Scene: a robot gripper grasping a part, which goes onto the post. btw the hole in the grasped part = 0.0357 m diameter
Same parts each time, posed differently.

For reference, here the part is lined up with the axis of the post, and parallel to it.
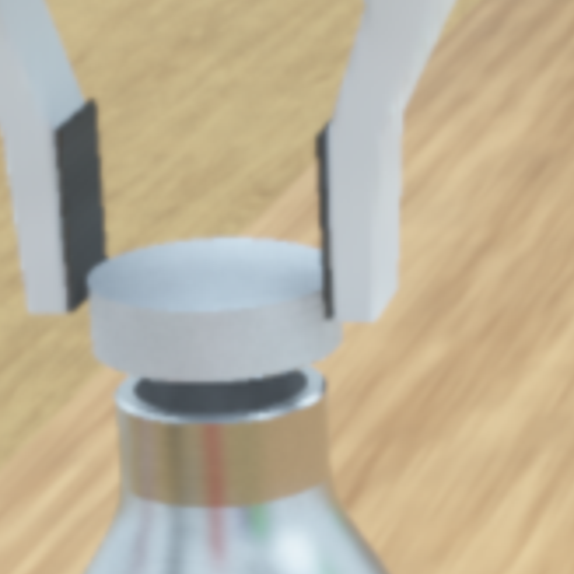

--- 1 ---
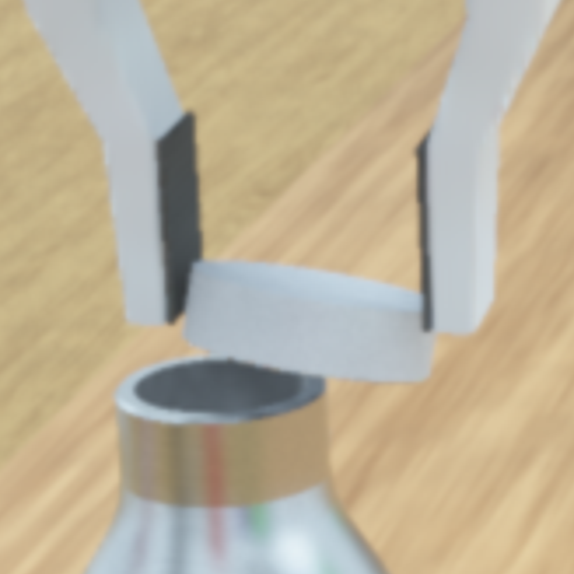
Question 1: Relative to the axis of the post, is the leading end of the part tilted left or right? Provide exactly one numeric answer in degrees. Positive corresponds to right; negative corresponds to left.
-12

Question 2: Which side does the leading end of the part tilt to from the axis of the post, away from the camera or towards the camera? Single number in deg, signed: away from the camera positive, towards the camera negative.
-10
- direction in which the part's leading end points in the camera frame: [-0.18, 0.97, 0.14]
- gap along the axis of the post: 5.3 mm

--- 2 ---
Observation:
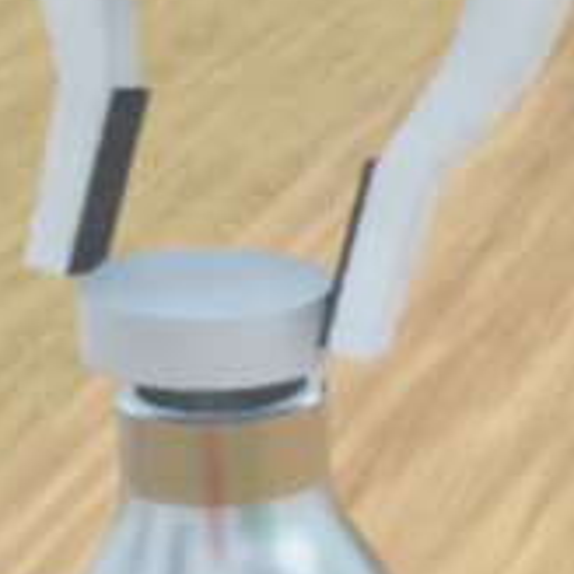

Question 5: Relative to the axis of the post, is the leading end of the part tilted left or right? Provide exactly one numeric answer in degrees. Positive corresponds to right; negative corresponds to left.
-3

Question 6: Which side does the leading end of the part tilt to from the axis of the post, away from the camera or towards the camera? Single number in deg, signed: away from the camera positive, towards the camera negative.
0
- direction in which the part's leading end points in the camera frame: [-0.04, 0.94, 0.33]
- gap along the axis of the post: 7.9 mm

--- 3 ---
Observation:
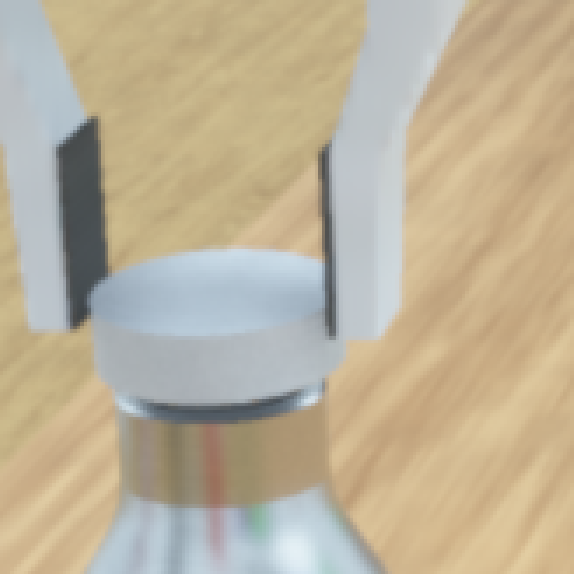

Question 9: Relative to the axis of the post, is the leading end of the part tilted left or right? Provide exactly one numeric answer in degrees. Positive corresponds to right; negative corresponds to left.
1

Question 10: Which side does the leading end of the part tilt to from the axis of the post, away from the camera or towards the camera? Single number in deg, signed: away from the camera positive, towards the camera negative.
3
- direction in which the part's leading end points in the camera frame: [0.02, 0.92, 0.38]
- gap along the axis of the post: 5.2 mm

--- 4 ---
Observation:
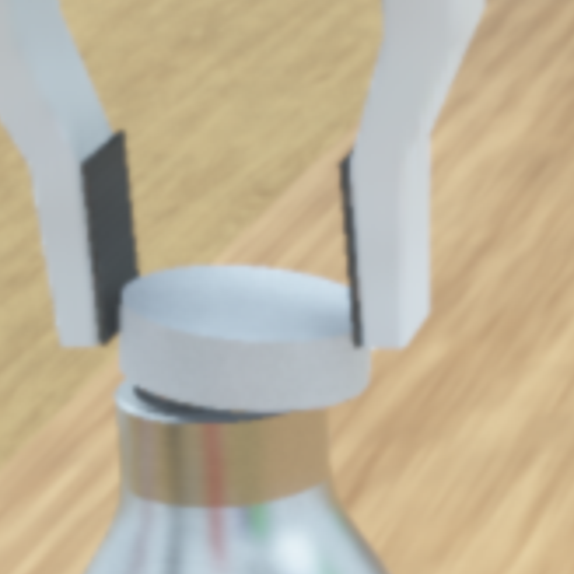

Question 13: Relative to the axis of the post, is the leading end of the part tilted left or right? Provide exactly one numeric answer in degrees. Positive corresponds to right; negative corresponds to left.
-7
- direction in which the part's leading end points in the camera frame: [-0.11, 0.94, 0.32]
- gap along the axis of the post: 3.0 mm

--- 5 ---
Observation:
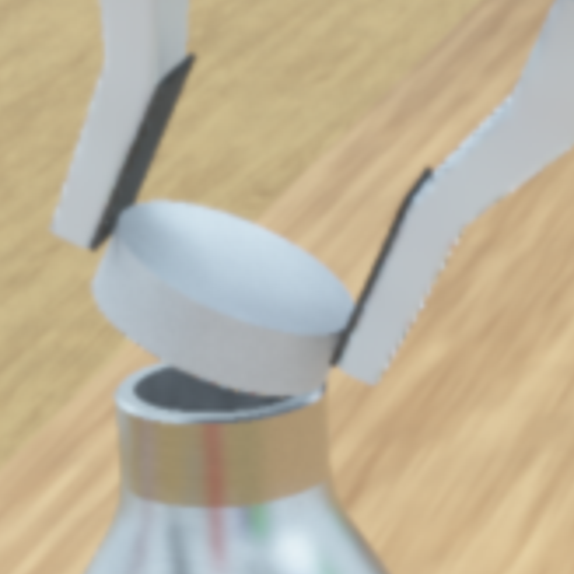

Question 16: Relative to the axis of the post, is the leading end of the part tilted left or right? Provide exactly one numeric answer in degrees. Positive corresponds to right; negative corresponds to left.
-24

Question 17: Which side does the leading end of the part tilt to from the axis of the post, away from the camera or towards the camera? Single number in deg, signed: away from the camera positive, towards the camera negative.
8
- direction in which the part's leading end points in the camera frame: [-0.42, 0.83, 0.35]
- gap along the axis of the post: 10.5 mm

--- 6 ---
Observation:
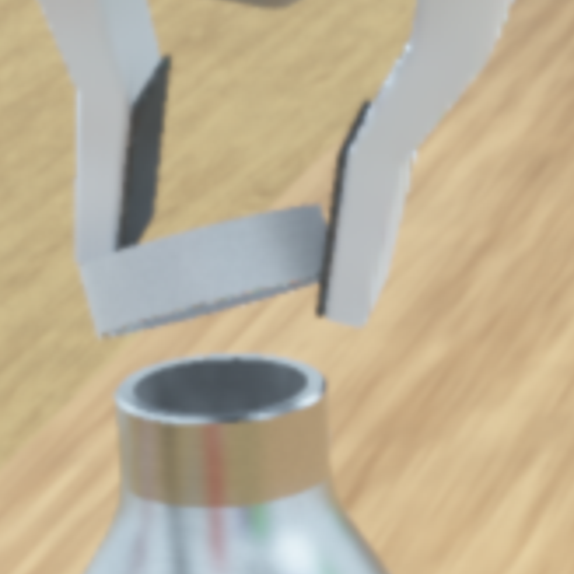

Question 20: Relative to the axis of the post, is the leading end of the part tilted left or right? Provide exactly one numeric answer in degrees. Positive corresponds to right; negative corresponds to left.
12

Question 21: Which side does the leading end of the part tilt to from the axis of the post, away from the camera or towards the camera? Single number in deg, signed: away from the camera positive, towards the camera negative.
-20
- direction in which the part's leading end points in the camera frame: [0.26, 0.96, 0.03]
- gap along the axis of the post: 12.0 mm

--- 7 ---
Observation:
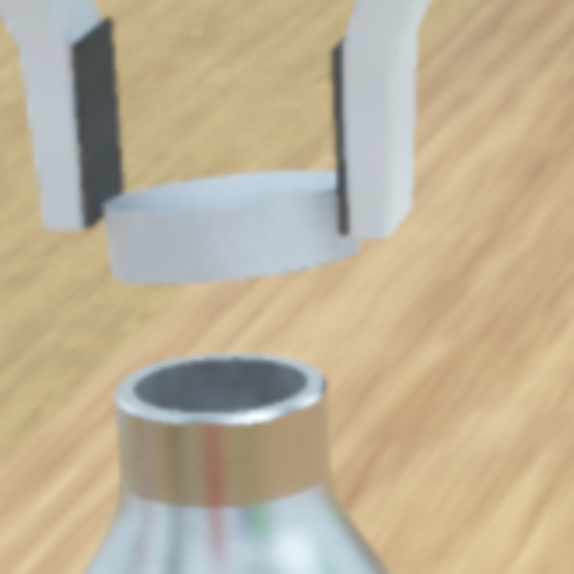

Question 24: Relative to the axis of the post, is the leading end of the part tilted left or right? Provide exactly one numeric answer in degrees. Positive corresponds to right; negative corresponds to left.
4

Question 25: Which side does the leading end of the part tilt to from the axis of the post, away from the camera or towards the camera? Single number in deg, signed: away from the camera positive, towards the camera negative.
-8
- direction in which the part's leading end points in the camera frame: [0.09, 0.97, 0.20]
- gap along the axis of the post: 18.8 mm
